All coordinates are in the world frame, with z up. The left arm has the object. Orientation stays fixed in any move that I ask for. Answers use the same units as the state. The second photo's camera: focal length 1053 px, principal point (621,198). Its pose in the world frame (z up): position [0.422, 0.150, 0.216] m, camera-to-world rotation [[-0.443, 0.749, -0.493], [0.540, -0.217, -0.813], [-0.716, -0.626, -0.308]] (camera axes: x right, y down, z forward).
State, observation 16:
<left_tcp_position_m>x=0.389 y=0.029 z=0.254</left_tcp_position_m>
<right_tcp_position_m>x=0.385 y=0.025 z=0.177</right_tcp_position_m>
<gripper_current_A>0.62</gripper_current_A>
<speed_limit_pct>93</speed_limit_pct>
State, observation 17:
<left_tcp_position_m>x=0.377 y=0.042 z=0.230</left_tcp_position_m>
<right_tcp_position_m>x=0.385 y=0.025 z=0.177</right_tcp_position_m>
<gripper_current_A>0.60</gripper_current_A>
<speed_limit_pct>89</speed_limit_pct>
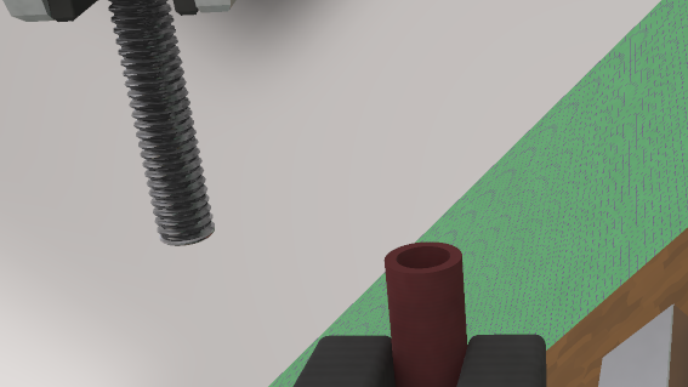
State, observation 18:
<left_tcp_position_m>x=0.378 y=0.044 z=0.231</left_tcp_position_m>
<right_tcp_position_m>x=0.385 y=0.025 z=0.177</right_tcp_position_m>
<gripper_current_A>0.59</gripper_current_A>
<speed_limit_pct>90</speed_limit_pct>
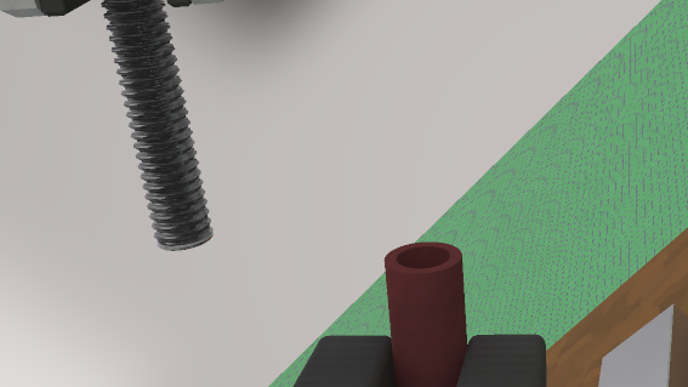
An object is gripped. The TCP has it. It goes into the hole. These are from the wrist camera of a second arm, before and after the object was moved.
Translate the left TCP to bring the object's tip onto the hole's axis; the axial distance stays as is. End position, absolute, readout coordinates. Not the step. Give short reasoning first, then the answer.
Now at x=0.378 y=0.044 z=0.231
Move by x=-0.017 y=0.007 z=-0.018
x: 0.378 - 0.017 = 0.361
y: 0.044 + 0.007 = 0.051
z: 0.231 - 0.018 = 0.213
Answer: x=0.361 y=0.051 z=0.213

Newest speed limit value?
90%
